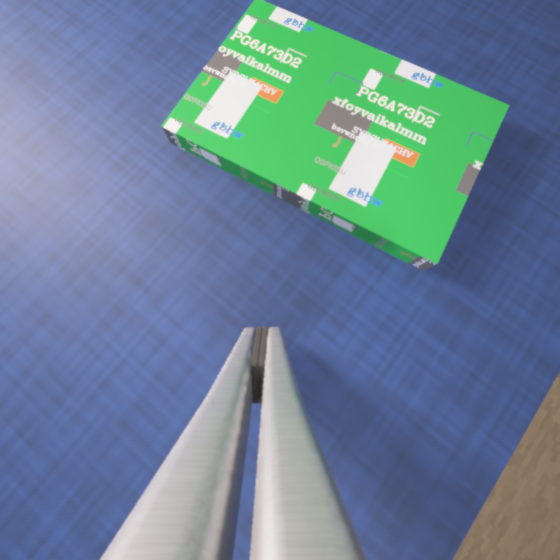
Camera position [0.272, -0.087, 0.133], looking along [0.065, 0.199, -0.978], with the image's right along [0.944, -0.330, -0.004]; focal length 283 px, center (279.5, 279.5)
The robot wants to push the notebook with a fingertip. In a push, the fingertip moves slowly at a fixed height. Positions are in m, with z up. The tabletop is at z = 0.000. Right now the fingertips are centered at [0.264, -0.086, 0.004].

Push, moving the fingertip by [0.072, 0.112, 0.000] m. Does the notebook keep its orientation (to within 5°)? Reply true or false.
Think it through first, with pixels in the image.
The push goes from [263, 342] to [322, 97].
In the image, it goes mostly up.
The center of mass is at [333, 124].
The push's line passes left of the center of mass.
Pushing up, left of the center of mass, turns it clockwise.
Answer: false
